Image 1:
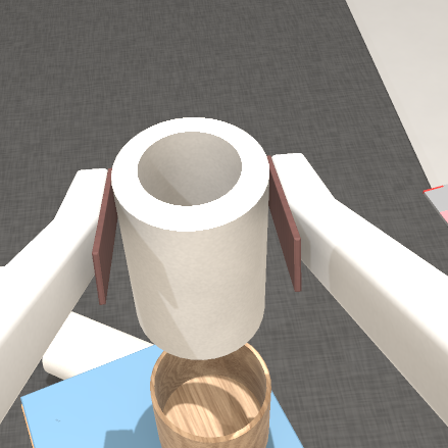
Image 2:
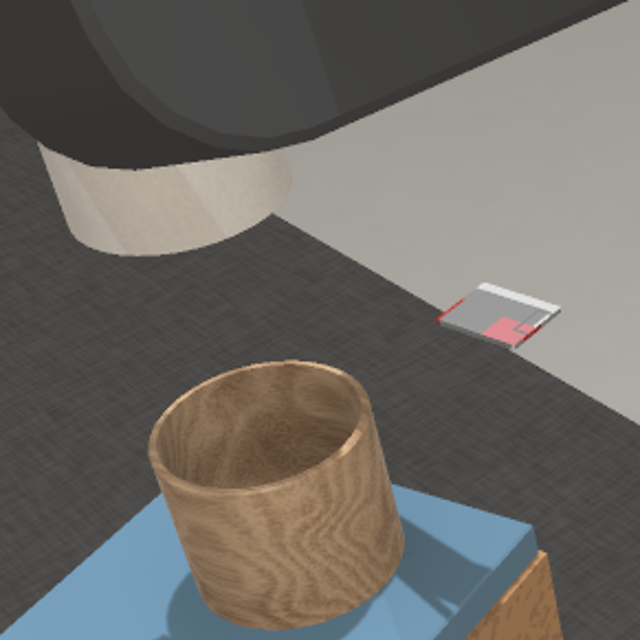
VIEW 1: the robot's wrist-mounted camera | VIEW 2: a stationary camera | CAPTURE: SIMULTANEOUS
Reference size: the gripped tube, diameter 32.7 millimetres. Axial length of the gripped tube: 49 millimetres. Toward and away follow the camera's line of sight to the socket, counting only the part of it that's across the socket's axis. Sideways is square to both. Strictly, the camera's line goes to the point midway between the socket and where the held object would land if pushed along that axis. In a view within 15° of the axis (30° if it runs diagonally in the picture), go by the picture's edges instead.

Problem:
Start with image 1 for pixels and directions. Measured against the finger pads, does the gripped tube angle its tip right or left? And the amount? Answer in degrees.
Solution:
0°

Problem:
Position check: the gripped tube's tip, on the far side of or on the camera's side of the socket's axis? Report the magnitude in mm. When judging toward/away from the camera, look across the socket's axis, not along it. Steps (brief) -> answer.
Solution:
Image 1: tip at (199, 302), socket at (209, 382)
Image 2: tip at (180, 196), socket at (259, 423)
Let g be the gap along the axis, d the offset away from image 1's camera, and s the offset to the right in image 1
s ≈ -1.2 mm
In image 1 it looks 19.8 mm out along the axis: 0.47 g + 0.88 d = 19.8
In image 2 it looks 35.0 mm out along the axis: 0.83 g + 0.53 d + 0.2 s = 35.0
Solving: g = 42.6 mm, d = -0.3 mm
Answer: Camera's side, 0.3 mm
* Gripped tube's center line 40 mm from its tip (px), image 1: (191, 197)
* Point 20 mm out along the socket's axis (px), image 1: (207, 348)
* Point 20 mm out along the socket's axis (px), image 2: (227, 321)
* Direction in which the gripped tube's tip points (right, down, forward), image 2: [0.08, 0.76, 0.65]
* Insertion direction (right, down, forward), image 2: [0.08, 0.76, 0.65]
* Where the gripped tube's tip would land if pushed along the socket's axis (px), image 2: (253, 427)
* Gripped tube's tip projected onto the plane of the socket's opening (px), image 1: (206, 383)
